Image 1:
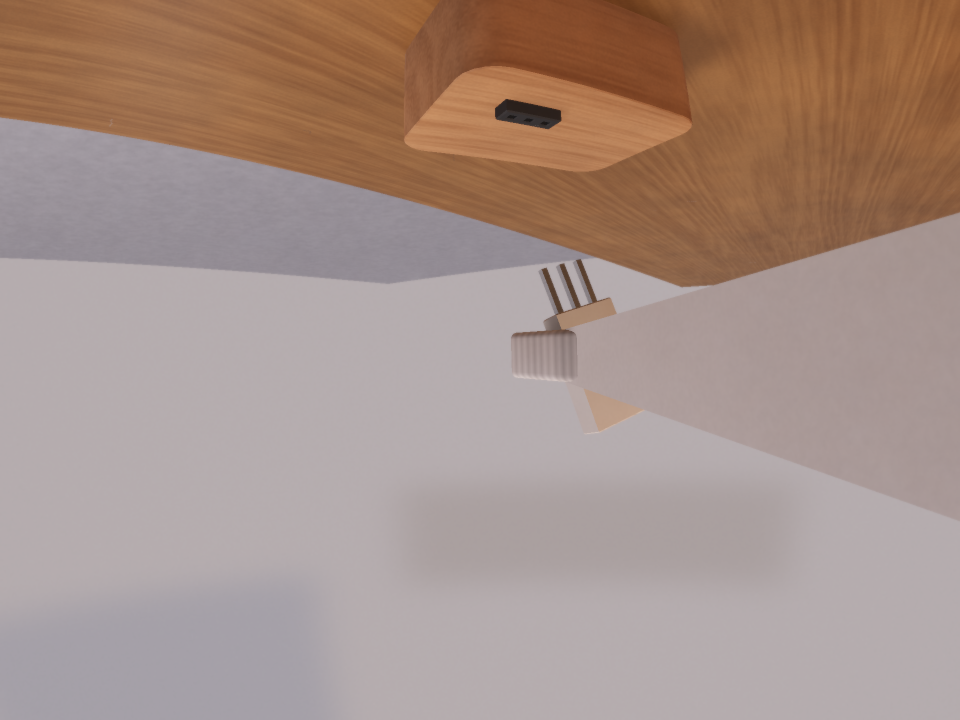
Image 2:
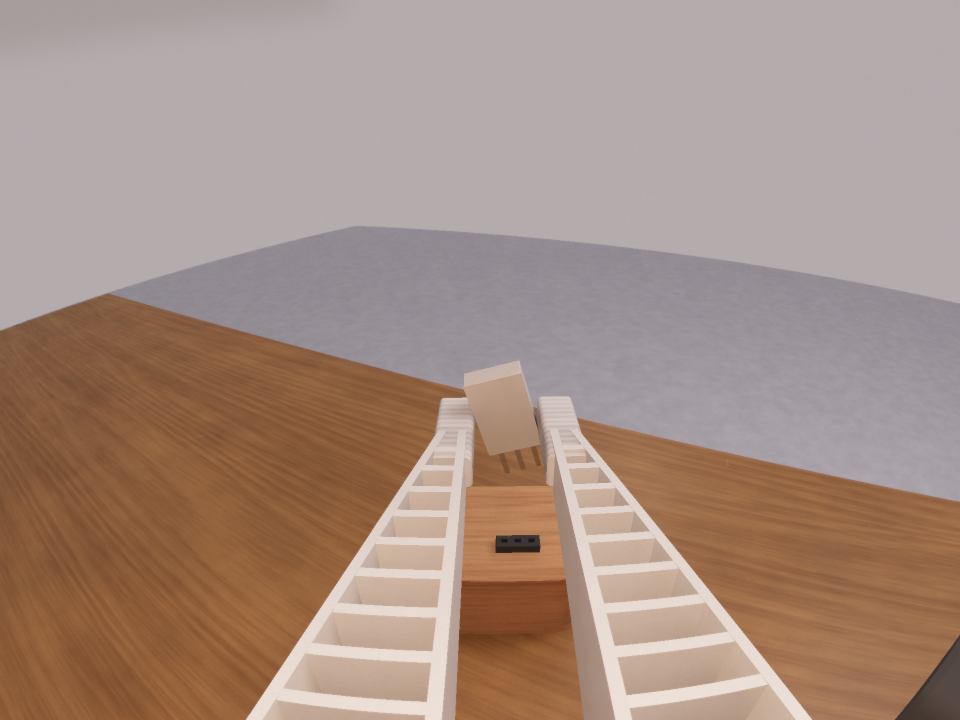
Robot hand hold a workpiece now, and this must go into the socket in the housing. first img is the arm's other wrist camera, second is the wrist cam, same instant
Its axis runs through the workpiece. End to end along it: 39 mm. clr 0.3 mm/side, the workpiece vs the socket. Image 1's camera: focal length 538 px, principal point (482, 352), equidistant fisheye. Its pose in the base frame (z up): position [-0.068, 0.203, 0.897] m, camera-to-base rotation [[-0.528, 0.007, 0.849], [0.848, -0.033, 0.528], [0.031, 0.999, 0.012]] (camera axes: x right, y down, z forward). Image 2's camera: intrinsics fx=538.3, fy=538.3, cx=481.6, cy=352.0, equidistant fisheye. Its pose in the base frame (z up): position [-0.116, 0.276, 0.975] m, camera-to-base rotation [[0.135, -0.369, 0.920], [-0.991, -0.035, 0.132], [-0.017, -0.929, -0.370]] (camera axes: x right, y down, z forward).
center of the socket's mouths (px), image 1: (528, 120)
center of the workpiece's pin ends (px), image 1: (559, 264)
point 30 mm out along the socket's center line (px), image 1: (534, 228)
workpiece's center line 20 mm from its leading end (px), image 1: (590, 345)
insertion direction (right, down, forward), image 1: [-0.03, -1.00, -0.01]
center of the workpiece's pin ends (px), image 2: (523, 467)
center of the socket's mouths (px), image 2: (517, 540)
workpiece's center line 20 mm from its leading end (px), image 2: (507, 422)
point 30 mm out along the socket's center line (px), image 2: (519, 475)
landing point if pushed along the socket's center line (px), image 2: (520, 560)
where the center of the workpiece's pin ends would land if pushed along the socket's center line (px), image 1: (550, 104)
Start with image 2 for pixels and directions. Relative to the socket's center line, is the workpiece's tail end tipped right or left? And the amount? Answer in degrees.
14 deg left
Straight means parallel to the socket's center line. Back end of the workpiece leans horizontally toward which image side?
Left
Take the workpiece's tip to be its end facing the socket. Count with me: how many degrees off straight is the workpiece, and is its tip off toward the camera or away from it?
13 degrees, away from the camera.
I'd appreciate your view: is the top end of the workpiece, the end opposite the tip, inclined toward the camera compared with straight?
Yes
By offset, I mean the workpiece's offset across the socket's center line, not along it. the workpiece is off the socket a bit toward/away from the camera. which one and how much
toward, 11.5 mm
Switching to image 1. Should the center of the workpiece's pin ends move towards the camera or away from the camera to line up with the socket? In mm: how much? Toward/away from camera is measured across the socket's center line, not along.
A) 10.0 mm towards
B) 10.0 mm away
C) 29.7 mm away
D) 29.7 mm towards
B
